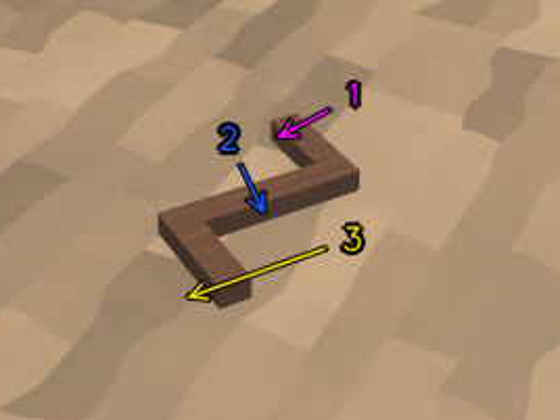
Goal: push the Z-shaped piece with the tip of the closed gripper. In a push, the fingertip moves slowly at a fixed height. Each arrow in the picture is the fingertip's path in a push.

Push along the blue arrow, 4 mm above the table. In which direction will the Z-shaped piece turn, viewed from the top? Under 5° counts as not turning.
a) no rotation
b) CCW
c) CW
a
